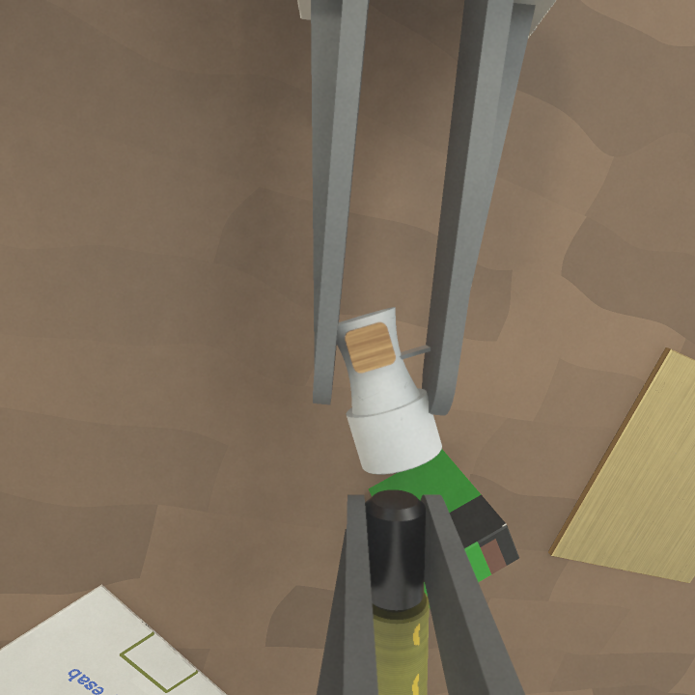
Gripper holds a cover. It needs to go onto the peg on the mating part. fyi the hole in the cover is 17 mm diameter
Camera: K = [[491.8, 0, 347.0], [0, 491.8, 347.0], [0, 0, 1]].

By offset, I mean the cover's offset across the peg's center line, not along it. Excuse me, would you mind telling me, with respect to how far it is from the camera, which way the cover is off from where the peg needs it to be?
Too far from the camera

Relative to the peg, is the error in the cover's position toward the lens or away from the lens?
Away from the lens

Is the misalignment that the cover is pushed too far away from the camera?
Yes

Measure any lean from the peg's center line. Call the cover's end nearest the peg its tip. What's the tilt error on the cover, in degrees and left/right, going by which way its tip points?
17° right

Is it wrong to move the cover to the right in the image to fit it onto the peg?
Yes
